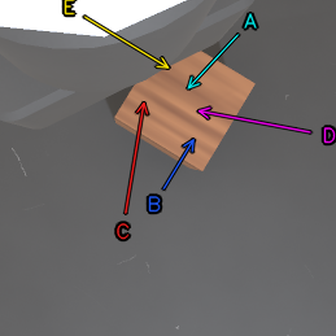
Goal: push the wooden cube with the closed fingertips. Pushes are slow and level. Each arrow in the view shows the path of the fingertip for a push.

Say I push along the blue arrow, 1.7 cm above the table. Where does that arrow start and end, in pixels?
From (163, 188) to (193, 140)

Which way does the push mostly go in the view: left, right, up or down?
up

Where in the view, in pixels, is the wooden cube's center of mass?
(179, 104)

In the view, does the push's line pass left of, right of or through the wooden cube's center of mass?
Right of it

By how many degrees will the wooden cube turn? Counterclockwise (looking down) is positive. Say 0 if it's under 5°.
21
